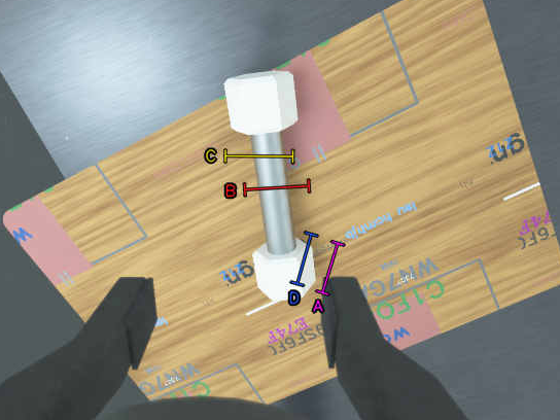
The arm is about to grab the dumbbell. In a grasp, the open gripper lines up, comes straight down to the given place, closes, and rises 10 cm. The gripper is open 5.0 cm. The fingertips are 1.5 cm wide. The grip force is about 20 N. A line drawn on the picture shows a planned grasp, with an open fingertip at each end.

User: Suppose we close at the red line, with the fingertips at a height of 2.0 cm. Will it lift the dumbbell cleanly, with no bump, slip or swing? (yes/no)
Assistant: yes
